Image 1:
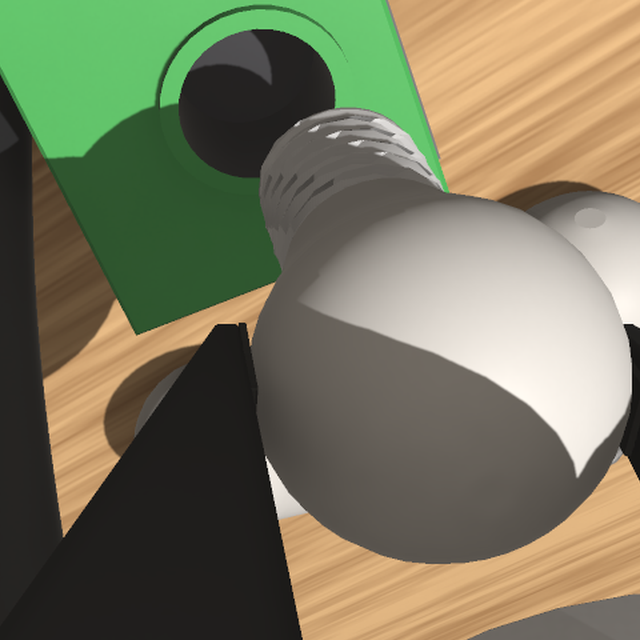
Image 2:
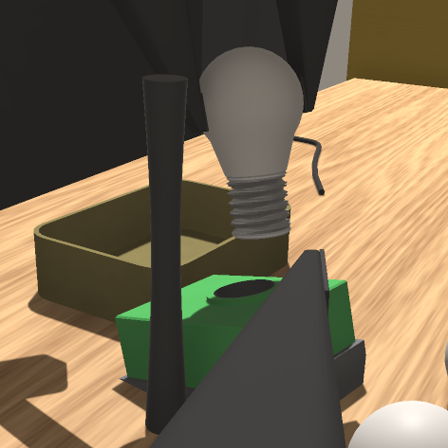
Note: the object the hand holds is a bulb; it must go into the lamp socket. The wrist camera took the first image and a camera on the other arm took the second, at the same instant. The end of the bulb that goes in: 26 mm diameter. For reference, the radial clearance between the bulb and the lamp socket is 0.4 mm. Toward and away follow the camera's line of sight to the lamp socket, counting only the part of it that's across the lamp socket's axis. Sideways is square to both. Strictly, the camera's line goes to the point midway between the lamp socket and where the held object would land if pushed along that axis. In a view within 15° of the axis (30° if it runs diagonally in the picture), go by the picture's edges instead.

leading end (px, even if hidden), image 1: [337, 180]
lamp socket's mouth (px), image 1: [256, 106]
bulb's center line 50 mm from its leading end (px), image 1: [423, 358]
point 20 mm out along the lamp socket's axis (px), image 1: [269, 152]
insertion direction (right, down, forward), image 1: [0.00, -0.54, 0.84]
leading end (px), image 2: [261, 233]
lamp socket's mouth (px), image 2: [244, 288]
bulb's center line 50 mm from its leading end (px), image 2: [250, 113]
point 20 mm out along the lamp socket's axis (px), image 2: [236, 243]
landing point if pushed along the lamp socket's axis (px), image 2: [269, 283]
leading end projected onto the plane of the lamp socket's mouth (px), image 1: [317, 126]
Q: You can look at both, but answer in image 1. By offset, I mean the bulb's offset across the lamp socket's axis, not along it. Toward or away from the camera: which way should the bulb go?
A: Toward the camera
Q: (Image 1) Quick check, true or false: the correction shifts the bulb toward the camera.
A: True
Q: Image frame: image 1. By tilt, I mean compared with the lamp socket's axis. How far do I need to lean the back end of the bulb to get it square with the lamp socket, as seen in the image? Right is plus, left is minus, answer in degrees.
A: -2.6°
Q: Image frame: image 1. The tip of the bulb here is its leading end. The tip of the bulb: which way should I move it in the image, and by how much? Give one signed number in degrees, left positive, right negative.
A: -2.6°
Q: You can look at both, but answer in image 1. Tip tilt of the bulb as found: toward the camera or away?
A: As found, the tip is tilted 2.6° toward the camera.
